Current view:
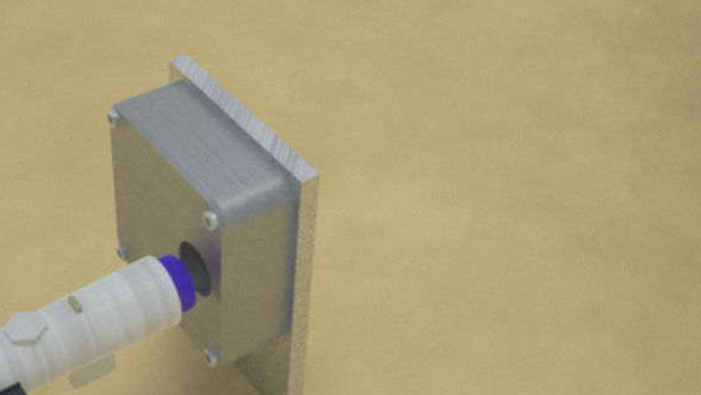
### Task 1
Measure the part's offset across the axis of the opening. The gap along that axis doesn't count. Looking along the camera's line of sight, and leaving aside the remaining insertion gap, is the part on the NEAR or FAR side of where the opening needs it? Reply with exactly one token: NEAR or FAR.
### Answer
FAR

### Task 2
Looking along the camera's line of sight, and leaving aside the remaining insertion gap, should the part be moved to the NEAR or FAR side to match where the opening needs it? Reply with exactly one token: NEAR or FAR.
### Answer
NEAR

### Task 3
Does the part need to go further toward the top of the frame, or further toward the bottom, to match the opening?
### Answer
Further toward the top

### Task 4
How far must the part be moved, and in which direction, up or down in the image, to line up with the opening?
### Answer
1 mm up
